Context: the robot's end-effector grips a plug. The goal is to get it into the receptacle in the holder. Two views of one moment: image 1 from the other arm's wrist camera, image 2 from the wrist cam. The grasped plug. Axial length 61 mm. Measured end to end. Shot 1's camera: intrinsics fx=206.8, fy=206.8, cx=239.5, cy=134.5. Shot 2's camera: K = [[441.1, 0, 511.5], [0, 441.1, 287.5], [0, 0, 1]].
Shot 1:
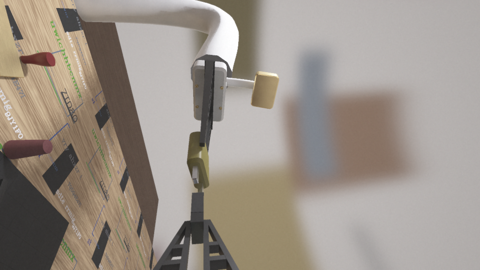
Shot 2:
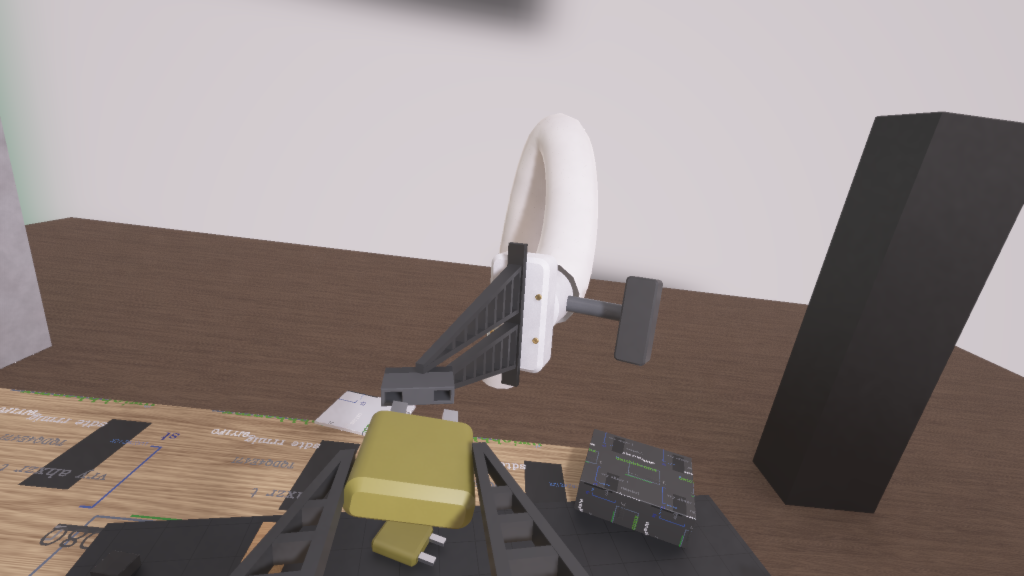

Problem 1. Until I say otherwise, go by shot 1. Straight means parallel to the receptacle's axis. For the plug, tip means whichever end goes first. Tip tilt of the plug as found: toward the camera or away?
As found, the tip is tilted 4° toward the camera.

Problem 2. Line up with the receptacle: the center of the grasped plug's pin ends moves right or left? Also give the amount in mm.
0.5 mm right

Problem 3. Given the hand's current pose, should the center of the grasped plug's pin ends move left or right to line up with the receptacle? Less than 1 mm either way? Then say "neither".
neither

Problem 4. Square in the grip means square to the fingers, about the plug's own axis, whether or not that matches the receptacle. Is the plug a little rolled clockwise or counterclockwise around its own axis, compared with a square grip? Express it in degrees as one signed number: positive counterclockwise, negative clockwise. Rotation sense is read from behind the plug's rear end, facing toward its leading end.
-11

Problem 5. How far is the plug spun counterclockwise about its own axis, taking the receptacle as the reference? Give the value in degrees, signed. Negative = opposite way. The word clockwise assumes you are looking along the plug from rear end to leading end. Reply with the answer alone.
-11

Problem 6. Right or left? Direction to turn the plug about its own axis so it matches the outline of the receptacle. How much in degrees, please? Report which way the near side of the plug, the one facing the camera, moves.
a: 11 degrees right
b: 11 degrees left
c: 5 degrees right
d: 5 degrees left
a

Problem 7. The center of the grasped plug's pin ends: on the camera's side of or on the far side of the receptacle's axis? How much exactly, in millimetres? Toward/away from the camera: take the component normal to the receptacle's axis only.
3.4 mm to the camera's side
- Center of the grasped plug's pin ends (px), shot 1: (198, 190)
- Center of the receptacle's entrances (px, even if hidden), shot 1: (198, 204)
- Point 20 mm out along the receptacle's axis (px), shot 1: (198, 184)
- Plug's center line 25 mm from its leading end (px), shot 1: (198, 169)
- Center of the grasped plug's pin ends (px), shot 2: (425, 409)
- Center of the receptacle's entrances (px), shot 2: (418, 396)
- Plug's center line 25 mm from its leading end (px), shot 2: (420, 442)
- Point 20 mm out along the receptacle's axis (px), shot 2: (416, 419)
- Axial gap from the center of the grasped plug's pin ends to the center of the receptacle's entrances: 11.3 mm
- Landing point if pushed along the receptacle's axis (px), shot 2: (425, 397)
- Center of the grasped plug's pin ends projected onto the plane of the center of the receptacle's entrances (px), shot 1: (197, 202)

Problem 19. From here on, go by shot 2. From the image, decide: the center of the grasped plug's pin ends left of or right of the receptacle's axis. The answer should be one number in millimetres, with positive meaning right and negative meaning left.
+3.4

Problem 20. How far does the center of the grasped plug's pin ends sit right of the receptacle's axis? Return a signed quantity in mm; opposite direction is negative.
+3.4
